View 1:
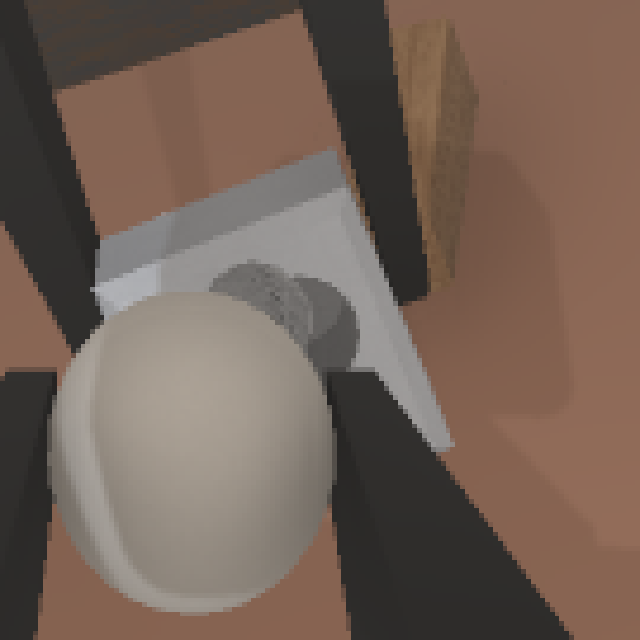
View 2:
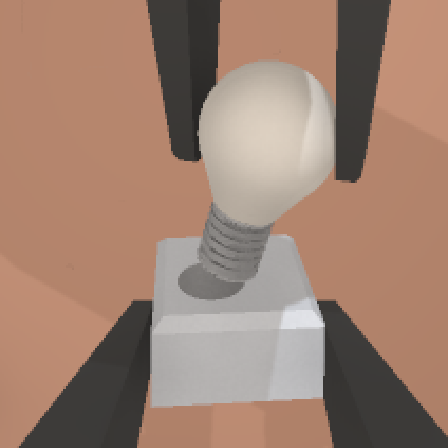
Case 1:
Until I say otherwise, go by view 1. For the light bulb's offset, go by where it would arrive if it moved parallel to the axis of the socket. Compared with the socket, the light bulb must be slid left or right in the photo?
Right
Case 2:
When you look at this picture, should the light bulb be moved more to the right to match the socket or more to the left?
right
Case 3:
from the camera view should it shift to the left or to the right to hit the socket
to the right
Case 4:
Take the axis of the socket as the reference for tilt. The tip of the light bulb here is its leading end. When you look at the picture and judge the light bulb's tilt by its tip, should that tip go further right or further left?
The tip should go further left.
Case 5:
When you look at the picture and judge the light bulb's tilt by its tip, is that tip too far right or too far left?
The tip is too far right.
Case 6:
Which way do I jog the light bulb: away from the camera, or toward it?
away
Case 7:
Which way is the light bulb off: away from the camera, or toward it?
toward
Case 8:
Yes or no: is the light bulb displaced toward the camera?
Yes
